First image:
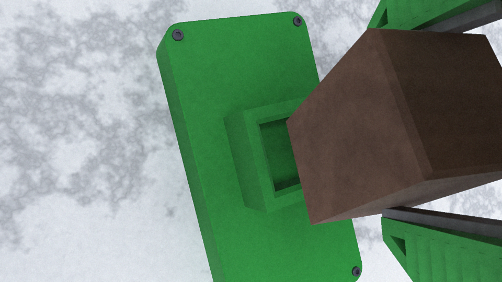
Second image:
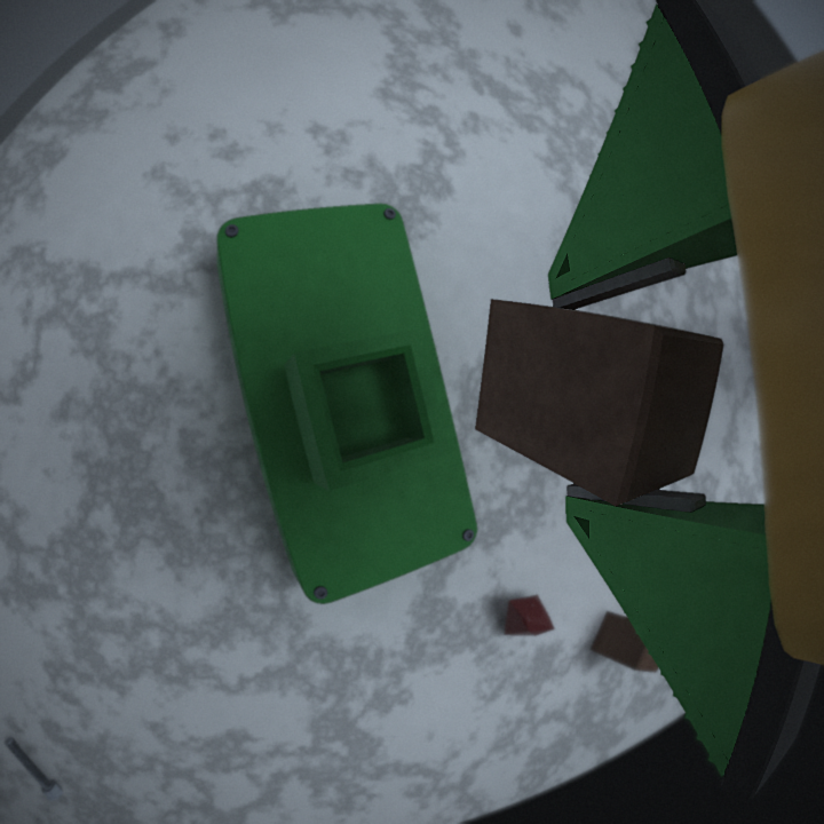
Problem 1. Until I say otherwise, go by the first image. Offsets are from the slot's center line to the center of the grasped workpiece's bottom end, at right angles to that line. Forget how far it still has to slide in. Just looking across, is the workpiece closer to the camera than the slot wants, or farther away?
closer
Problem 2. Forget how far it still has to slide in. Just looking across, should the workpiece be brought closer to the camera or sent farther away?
farther away
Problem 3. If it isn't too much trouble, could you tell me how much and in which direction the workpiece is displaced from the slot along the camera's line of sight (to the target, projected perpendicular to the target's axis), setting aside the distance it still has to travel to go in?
17.1 mm toward the camera
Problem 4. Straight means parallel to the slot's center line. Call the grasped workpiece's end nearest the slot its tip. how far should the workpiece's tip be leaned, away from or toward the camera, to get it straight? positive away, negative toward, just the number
-5°
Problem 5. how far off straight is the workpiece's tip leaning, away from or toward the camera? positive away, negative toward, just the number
+5°
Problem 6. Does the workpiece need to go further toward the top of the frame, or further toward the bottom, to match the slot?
Further toward the top
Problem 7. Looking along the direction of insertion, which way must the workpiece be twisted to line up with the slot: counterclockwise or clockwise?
counterclockwise
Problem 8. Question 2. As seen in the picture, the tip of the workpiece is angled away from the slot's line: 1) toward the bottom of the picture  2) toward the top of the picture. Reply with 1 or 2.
1
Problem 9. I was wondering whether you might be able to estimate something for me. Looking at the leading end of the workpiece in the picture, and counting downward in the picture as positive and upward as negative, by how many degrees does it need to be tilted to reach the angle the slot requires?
-19°
